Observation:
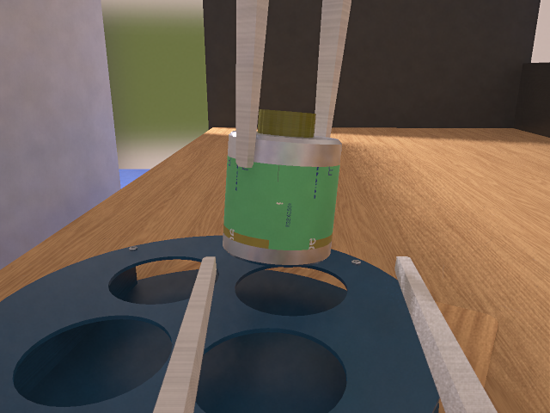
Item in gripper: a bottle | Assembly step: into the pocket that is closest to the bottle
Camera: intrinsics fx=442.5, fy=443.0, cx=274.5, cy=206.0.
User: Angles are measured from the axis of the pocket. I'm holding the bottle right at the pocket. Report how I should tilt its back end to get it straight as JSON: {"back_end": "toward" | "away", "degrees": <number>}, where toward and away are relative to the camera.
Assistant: {"back_end": "toward", "degrees": 5.3}

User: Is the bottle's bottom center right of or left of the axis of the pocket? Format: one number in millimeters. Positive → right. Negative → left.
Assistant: -8.3

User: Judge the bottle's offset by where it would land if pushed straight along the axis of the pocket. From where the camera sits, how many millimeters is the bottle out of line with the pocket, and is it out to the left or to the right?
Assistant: 8.3 mm, to the left

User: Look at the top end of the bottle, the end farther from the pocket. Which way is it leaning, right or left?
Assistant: Right
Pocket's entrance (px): x=290, y=286
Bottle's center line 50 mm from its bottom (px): x=283, y=159
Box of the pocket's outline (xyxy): [235, 263, 347, 316]
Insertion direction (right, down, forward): [0.00, 0.96, 0.29]
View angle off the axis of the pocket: 62.9 degrees
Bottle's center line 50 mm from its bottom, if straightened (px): x=276, y=160
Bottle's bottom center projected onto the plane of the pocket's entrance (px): x=276, y=286
